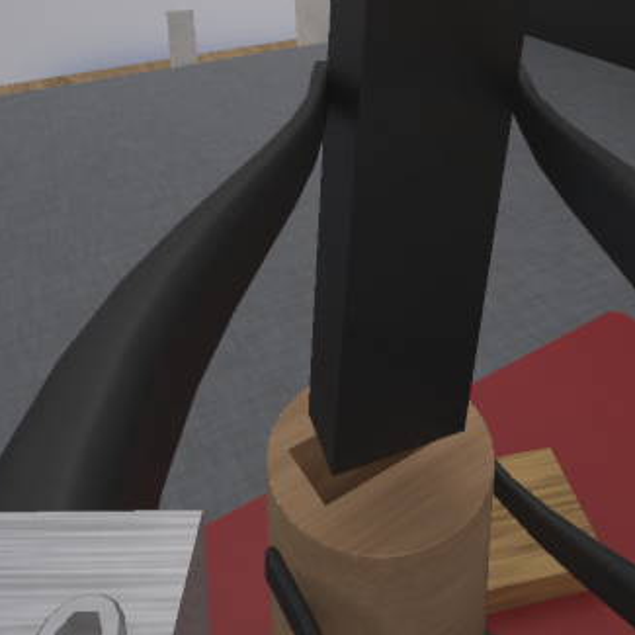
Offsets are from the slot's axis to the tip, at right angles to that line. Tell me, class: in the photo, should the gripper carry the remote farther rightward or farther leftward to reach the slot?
It should carry it farther leftward.
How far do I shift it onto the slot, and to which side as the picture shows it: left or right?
4.5 mm to the left
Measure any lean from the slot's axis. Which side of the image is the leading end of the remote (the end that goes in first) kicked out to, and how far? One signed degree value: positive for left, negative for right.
4°
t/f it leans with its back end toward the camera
true
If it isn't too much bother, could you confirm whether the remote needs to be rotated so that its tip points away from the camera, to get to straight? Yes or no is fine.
No
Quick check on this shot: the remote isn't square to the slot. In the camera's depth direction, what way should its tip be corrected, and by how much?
Toward the camera, 5°
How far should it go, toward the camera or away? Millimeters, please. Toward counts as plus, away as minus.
-7.2 mm
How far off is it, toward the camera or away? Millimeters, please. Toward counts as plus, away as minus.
+7.2 mm
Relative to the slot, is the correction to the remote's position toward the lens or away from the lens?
Away from the lens
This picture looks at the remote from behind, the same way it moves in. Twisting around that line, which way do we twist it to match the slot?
Counterclockwise.
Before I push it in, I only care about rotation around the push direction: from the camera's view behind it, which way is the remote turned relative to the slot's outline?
Clockwise
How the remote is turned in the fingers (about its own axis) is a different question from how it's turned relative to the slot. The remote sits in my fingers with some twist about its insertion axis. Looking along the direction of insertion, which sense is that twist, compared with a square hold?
Counterclockwise
